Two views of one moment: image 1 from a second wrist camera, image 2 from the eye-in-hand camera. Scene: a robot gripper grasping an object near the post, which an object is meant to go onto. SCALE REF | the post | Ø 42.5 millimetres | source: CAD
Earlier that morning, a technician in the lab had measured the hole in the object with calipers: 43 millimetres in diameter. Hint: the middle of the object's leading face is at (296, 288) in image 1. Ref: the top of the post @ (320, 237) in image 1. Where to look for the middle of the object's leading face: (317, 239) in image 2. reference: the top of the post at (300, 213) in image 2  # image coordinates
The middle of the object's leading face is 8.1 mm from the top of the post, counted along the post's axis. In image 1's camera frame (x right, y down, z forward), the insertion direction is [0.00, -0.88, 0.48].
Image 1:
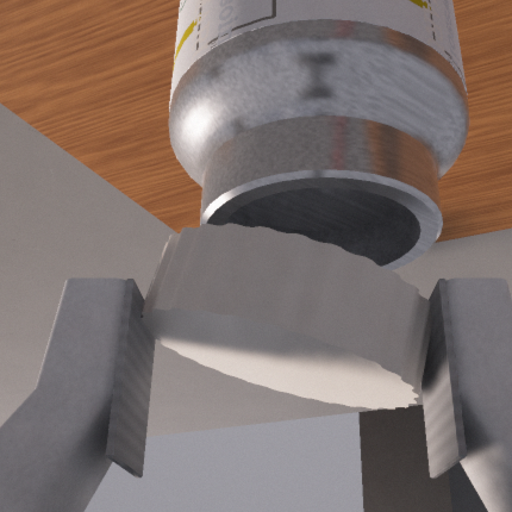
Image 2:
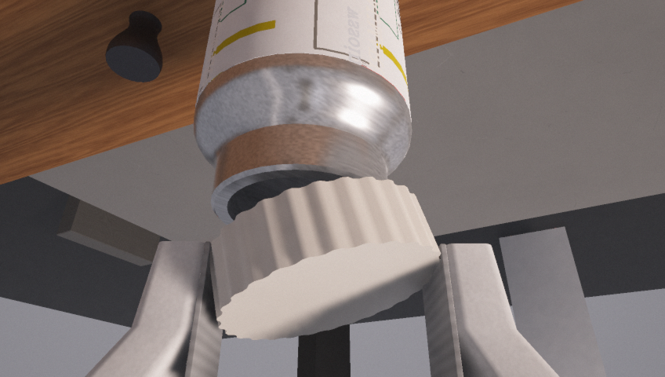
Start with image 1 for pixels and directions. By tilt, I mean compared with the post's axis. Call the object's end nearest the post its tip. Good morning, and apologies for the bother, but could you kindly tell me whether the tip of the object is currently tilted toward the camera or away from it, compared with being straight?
Toward
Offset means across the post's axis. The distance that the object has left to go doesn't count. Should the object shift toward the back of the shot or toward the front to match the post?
Toward the front
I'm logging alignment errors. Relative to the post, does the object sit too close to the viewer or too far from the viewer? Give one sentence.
It sits too far from the viewer.
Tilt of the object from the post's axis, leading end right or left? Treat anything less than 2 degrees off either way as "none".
Right
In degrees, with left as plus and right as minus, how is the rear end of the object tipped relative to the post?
+15°
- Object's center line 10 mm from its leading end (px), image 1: (281, 342)
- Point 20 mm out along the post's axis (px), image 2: (297, 296)
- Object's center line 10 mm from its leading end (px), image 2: (329, 281)
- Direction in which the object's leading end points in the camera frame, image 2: [-0.26, -0.81, 0.53]
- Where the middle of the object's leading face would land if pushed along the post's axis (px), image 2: (318, 207)
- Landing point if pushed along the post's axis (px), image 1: (296, 246)
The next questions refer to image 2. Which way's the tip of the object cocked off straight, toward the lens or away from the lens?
Away
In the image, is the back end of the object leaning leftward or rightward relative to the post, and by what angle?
Rightward, 15°
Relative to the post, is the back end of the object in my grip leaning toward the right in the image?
Yes
